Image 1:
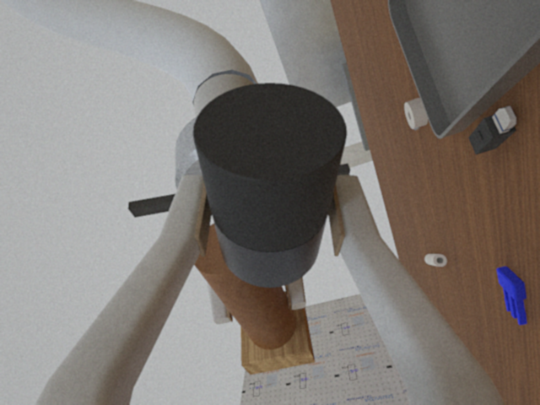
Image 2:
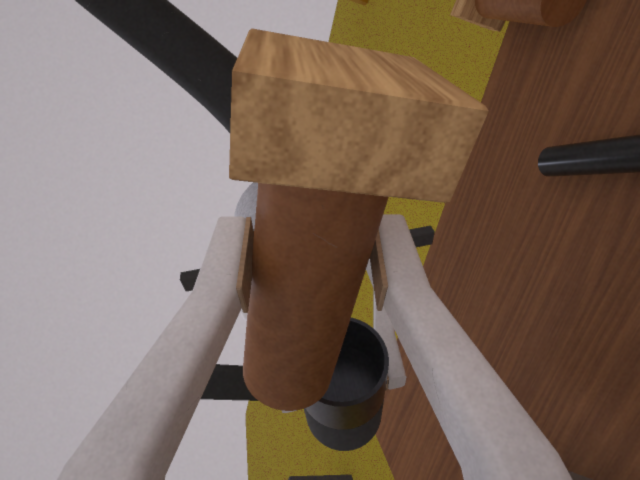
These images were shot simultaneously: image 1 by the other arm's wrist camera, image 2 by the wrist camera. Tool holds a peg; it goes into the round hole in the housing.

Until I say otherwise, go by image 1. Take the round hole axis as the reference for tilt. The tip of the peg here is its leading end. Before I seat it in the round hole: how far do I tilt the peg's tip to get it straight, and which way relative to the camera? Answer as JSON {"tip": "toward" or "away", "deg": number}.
{"tip": "toward", "deg": 10}
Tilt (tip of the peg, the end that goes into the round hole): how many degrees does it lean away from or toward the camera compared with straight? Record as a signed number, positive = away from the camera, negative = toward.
10°
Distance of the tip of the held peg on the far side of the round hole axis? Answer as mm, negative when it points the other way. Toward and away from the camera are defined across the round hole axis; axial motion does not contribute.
+9
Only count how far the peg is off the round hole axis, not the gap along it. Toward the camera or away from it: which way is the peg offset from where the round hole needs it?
Away
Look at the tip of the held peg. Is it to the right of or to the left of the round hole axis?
left
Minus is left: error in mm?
-16 mm
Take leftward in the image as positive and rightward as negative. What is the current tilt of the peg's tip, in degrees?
14°
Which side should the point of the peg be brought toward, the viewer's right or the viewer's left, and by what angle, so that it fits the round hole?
The viewer's right, 14°
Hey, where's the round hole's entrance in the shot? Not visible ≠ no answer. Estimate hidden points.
(269, 240)
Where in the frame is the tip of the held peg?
(224, 243)
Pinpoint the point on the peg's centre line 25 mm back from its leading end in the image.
(245, 279)
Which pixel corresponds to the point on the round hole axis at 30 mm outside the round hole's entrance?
(269, 280)
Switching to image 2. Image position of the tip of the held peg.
(287, 368)
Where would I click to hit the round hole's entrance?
(340, 357)
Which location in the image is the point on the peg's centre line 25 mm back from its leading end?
(299, 309)
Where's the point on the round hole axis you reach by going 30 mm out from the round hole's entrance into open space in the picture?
(337, 305)
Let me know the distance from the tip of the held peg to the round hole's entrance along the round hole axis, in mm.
13
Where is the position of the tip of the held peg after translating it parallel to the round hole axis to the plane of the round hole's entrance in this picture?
(293, 387)
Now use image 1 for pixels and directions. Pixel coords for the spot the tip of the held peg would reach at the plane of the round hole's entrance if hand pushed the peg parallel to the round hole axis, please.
(219, 224)
